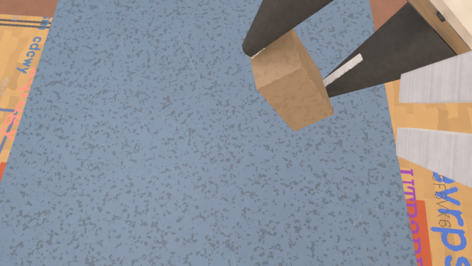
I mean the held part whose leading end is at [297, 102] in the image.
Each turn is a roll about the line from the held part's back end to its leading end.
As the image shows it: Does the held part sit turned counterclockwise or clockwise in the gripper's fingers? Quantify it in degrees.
16 deg clockwise
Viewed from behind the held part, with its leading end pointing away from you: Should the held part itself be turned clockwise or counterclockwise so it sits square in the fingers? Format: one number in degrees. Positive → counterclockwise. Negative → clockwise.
-16
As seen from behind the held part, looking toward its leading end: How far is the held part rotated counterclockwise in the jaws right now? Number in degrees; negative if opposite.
+16
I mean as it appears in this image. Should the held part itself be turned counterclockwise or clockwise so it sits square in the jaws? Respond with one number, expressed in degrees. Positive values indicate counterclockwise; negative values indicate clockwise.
+16
